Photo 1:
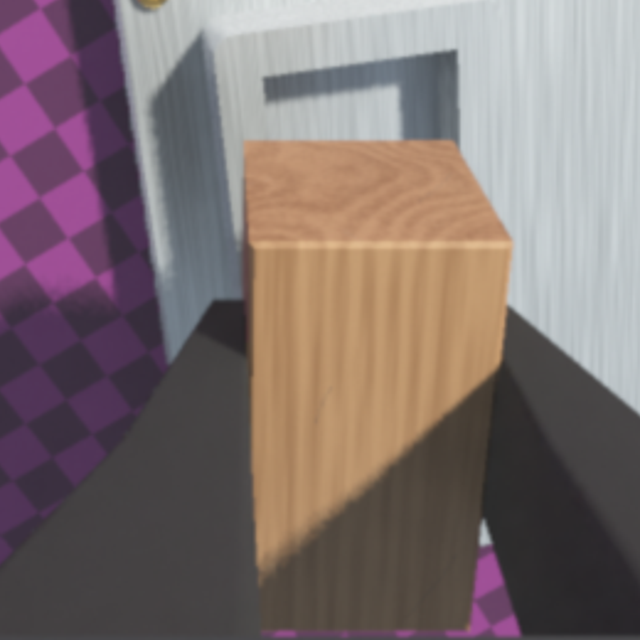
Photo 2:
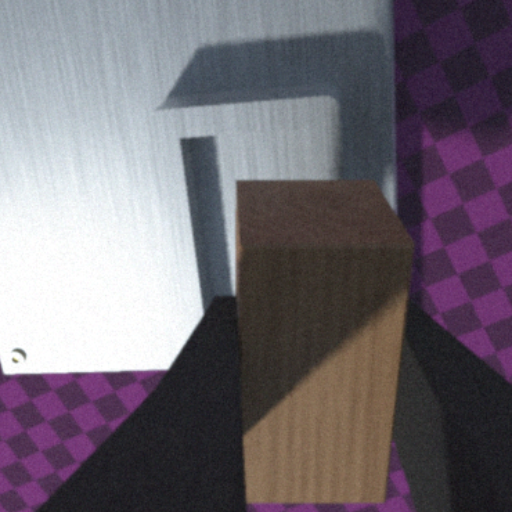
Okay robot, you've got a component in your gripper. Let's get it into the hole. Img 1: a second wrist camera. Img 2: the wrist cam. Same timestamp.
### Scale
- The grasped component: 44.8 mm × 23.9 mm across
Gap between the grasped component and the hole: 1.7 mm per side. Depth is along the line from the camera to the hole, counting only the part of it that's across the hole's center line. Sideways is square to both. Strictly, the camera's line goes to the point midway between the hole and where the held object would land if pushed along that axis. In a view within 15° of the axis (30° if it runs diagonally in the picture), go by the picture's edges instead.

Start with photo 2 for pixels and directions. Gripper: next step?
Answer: Tilt the component's rear end 7° left, pivoting on its leading end. Twist it 6° counterclockwise, as seen from its rear end. Shift the component 10.7 mm left and 2.0 mm farther from the camera. Then push it straight in.
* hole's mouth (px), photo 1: (371, 226)
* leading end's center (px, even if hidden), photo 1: (339, 315)
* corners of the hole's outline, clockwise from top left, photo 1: (262, 77), (458, 48), (466, 357), (292, 386)
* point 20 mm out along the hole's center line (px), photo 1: (410, 281)
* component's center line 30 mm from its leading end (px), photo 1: (368, 449)
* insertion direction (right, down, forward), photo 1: [-0.13, -0.39, 0.91]
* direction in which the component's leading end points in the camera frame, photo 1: [0.00, -0.41, 0.91]
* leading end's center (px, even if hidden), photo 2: (299, 295)
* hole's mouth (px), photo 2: (254, 241)
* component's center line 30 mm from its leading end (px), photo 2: (318, 382)
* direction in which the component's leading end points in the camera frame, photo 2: [0.00, -0.41, 0.91]
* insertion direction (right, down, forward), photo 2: [0.13, -0.42, 0.90]
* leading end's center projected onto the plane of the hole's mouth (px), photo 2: (304, 240)
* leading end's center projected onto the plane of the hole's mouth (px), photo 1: (297, 234)
